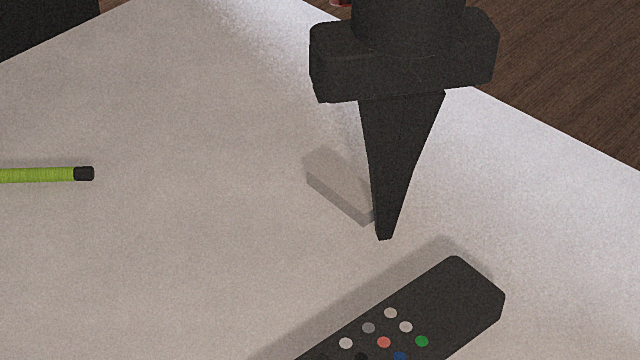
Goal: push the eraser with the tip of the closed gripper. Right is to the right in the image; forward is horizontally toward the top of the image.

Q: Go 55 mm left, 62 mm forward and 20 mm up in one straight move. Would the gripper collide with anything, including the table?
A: Yes
